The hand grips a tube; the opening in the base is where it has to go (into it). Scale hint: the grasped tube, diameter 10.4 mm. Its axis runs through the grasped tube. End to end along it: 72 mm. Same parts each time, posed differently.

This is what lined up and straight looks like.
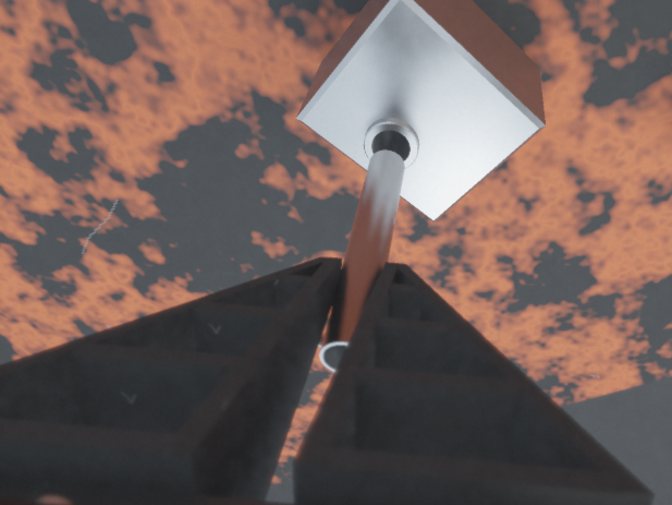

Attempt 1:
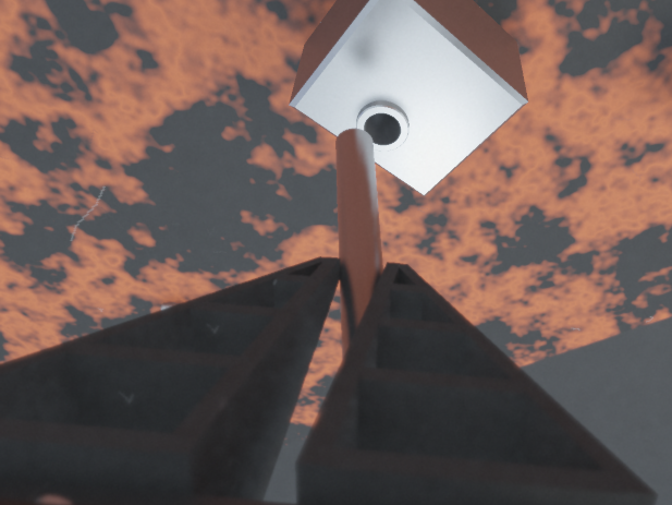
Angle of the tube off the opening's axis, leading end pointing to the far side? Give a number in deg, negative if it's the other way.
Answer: -4
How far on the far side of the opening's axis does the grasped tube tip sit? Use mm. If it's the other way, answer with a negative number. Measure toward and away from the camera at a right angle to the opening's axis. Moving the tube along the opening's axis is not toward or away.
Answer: -9
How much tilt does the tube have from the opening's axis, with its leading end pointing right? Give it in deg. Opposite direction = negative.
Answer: -7
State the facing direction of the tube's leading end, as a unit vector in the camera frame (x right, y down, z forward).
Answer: [-0.11, -0.82, 0.56]

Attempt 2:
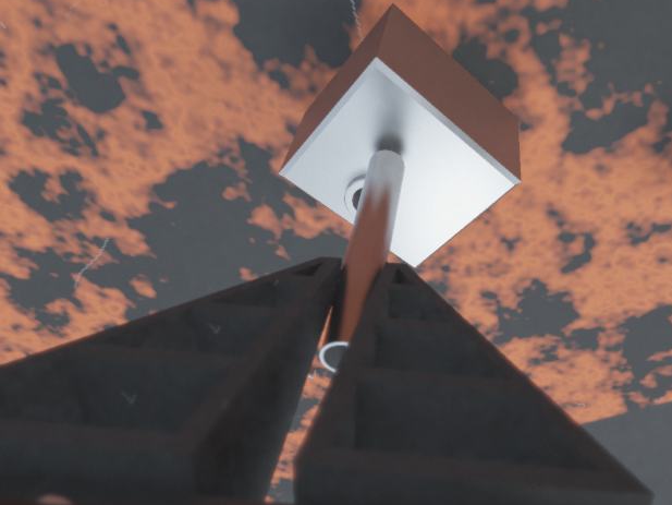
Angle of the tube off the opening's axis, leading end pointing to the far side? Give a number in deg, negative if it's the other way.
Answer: 0
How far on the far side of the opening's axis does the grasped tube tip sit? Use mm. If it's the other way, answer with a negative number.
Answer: -15
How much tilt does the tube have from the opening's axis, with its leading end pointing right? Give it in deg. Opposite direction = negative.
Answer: 0
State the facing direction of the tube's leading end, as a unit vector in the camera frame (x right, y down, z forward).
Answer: [0.07, -0.72, 0.69]

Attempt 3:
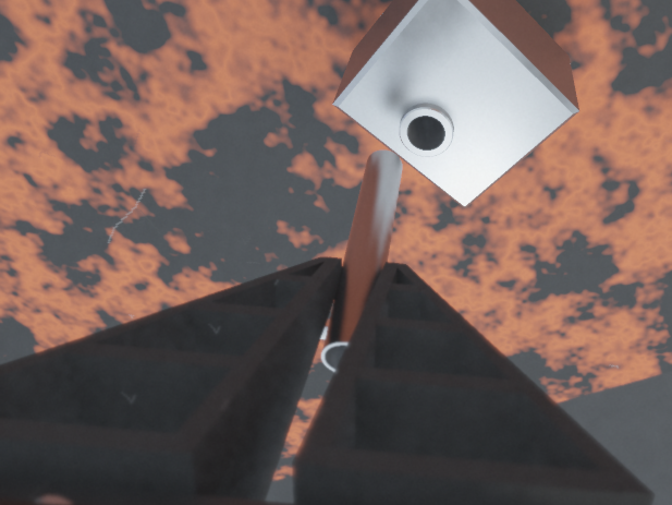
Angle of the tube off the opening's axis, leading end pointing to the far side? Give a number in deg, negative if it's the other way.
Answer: 0
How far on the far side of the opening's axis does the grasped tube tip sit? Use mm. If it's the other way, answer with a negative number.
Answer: 4
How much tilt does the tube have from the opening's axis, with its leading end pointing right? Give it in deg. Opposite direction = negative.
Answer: -1
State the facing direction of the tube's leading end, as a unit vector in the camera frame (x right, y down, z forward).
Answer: [0.05, -0.72, 0.69]

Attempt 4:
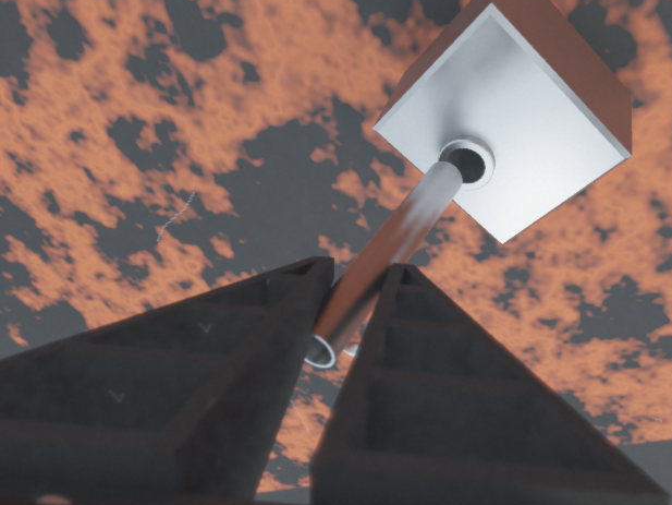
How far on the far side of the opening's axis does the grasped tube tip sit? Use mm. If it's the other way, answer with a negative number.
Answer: 3
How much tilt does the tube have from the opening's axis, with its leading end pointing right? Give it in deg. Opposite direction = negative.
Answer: 11
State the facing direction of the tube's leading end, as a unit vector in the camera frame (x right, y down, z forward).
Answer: [0.39, -0.64, 0.66]

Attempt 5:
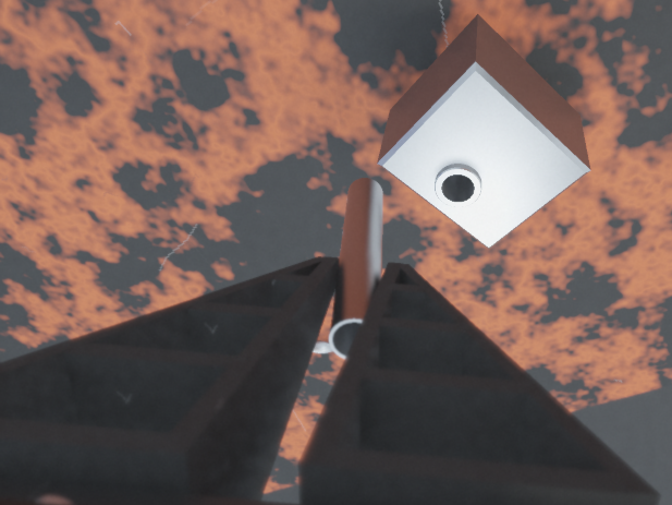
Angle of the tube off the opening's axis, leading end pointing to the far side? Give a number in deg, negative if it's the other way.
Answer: 13
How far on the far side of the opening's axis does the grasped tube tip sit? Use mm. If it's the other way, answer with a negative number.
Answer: -14
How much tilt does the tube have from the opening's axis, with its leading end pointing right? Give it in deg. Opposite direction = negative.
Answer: -6
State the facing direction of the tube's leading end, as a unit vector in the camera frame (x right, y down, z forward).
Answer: [-0.06, -0.56, 0.82]

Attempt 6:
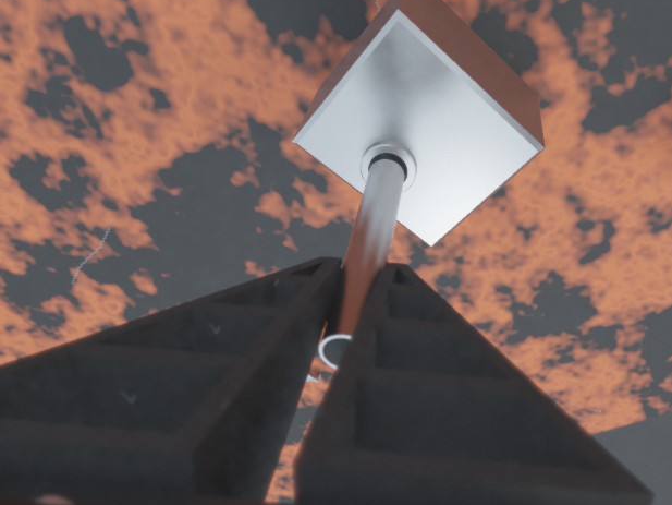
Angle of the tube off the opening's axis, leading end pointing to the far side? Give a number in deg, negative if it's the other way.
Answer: 0
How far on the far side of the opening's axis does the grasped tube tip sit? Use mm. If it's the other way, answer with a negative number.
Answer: 0
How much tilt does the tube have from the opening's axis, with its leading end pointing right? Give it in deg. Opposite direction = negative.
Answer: 0
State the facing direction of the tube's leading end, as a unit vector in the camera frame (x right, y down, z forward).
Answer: [0.06, -0.67, 0.74]

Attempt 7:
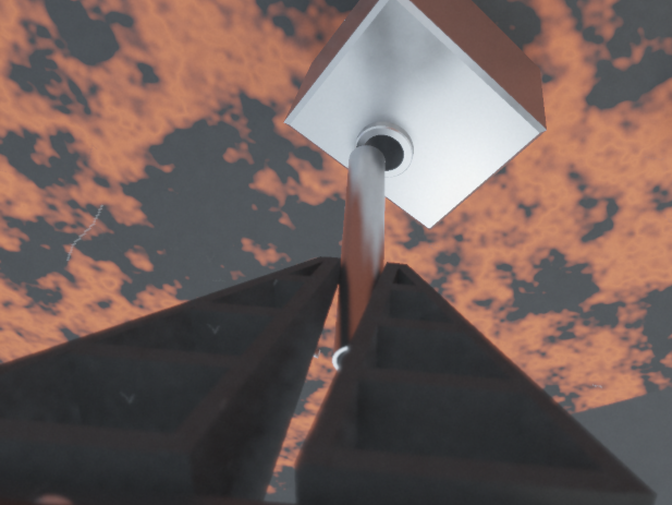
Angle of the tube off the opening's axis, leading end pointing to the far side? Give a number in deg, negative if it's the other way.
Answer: 0
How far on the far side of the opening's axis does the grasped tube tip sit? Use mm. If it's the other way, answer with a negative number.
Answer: 4
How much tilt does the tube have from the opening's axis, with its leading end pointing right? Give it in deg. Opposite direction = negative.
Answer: -7
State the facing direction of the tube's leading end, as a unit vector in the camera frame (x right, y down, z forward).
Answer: [-0.05, -0.74, 0.67]
